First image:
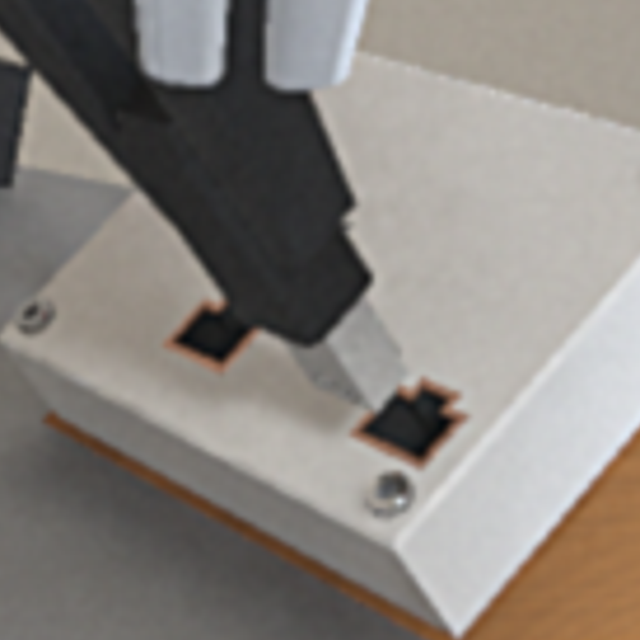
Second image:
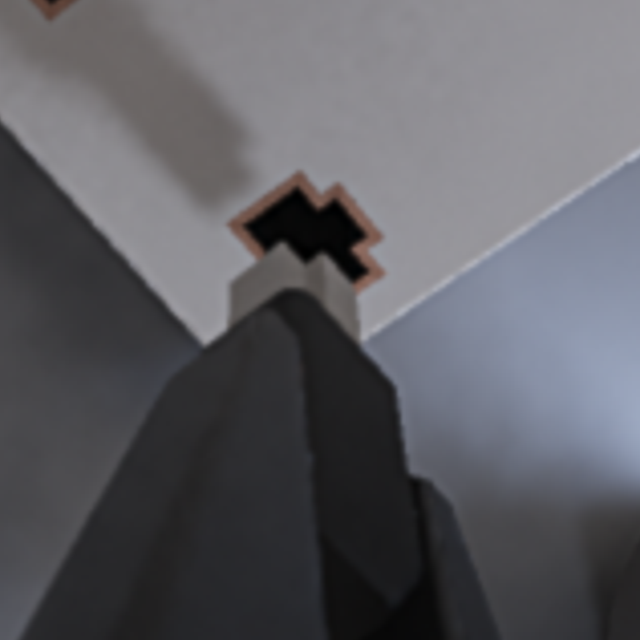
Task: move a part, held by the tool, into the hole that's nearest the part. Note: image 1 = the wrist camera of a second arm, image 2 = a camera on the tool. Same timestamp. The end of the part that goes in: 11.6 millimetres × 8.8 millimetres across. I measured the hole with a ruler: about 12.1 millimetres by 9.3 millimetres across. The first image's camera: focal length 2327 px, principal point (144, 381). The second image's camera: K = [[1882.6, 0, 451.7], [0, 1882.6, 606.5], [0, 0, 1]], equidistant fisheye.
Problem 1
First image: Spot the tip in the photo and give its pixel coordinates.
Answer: (362, 381)
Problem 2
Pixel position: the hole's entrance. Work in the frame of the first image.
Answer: (407, 425)
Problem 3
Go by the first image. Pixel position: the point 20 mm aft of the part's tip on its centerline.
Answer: (288, 271)
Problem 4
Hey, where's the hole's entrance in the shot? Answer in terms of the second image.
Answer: (306, 248)
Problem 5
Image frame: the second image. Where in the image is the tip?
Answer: (294, 303)
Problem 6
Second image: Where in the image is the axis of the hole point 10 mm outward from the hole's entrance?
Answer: (309, 291)
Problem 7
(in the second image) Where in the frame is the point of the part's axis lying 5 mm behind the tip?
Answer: (295, 326)
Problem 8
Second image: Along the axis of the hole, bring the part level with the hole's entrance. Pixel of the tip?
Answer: (292, 258)
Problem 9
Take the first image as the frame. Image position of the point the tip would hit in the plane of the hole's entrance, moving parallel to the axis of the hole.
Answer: (398, 435)
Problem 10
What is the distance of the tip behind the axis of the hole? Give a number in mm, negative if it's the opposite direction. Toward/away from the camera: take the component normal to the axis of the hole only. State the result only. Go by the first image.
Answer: -0.6
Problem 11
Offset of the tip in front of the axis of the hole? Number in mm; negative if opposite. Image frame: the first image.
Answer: 0.6
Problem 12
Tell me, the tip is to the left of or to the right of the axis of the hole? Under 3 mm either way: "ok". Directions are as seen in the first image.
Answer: ok
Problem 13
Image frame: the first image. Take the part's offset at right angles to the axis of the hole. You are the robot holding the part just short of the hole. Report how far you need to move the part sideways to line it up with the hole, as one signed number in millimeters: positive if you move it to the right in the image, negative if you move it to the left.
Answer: +1.7 mm
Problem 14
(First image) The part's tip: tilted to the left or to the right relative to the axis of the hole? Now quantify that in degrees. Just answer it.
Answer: 0°
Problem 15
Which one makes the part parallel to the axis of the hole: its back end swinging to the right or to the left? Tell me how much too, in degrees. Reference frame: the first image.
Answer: 0°
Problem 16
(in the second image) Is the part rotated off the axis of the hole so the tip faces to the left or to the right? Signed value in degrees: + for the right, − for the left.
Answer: 0
